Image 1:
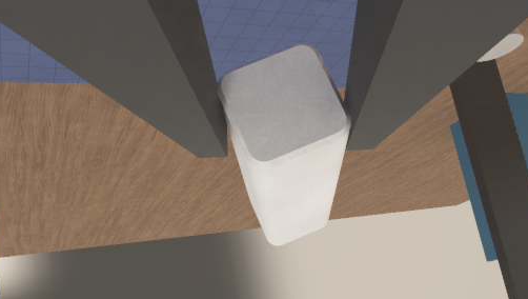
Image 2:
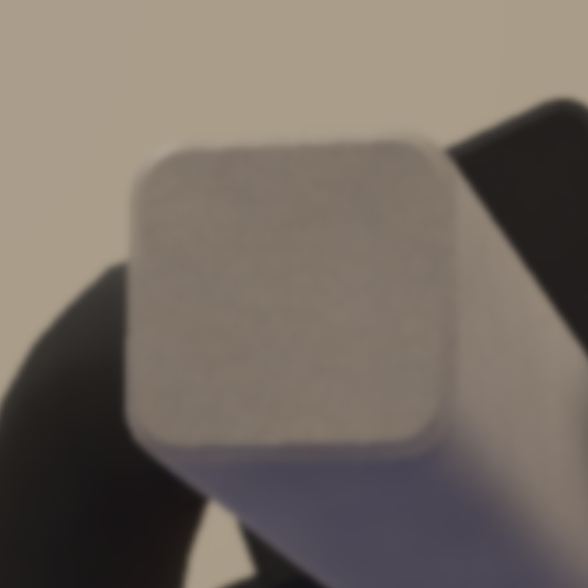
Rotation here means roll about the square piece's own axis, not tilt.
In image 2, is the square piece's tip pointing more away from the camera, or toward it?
toward

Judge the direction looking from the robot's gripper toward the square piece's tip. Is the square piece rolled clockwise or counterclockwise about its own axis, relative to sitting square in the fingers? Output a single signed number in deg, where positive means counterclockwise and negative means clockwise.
21

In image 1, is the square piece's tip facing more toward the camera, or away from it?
away

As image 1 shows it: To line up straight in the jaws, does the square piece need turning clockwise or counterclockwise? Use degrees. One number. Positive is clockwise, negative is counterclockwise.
21

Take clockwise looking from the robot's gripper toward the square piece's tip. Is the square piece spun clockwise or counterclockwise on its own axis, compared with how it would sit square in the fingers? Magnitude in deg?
21° counterclockwise
